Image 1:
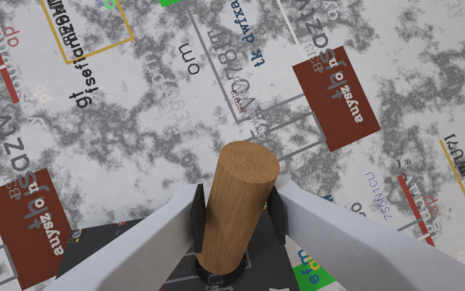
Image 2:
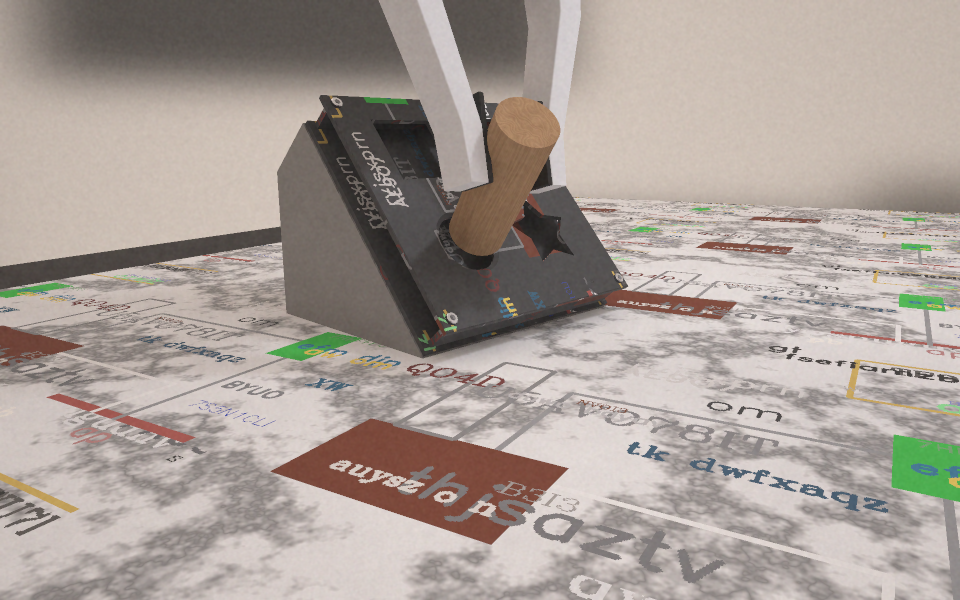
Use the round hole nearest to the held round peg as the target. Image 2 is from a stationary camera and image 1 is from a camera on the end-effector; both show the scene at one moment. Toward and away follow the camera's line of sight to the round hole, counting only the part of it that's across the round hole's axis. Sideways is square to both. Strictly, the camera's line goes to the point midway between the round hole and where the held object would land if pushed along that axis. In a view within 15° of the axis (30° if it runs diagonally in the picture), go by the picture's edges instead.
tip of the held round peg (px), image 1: [218, 252]
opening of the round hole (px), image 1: [220, 259]
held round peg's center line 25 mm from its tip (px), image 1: [228, 224]
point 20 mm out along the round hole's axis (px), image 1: [216, 237]
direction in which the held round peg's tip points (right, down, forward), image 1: [-0.21, 0.76, 0.61]
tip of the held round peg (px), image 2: [476, 232]
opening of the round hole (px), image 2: [468, 241]
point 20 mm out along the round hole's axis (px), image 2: [492, 215]
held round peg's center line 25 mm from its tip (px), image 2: [493, 197]
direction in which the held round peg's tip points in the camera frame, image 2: [-0.28, 0.51, 0.81]
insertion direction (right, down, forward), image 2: [-0.53, 0.52, 0.67]
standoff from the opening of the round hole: 7.1 mm
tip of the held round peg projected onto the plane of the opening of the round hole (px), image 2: [468, 241]
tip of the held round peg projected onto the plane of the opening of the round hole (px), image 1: [220, 259]

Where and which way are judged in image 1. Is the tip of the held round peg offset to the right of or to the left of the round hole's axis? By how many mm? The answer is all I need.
0.1 mm left

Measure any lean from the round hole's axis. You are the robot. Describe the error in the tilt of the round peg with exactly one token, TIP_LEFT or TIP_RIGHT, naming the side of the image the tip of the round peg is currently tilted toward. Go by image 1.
TIP_LEFT

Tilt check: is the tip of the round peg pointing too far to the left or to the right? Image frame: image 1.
left

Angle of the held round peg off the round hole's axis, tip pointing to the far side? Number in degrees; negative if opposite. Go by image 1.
5
